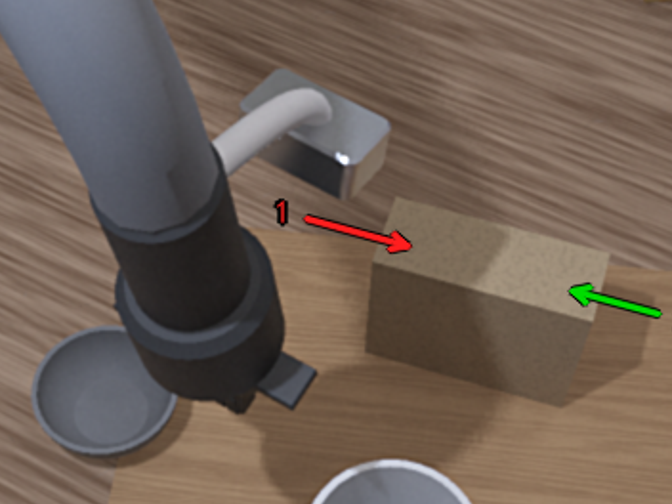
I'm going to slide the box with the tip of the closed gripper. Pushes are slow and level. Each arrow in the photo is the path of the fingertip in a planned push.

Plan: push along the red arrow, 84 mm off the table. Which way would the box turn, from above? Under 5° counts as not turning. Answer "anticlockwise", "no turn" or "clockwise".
no turn
